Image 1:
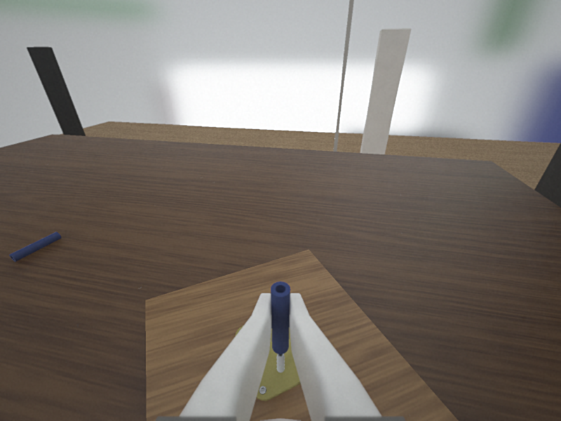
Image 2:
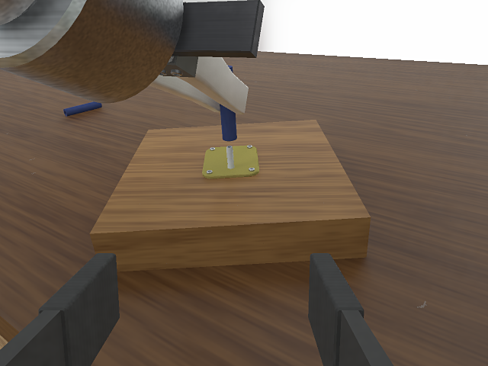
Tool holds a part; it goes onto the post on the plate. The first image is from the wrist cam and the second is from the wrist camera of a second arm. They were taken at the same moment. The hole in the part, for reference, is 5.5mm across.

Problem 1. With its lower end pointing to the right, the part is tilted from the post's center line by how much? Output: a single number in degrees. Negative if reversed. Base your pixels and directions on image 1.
0.0
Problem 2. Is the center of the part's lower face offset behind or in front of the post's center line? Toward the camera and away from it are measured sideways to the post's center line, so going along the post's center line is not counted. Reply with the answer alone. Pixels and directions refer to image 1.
Behind
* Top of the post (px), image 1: (280, 354)
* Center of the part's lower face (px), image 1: (280, 346)
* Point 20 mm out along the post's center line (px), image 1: (280, 334)
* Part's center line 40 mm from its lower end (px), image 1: (280, 301)
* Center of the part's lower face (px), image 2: (229, 138)
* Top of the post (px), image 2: (229, 146)
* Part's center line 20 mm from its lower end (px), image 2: (227, 111)
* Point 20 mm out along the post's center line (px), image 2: (227, 119)
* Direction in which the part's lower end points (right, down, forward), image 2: [0.05, 0.89, 0.46]
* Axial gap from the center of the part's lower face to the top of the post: 0.0053 m
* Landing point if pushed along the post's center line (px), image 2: (230, 145)
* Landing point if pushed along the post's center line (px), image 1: (280, 351)
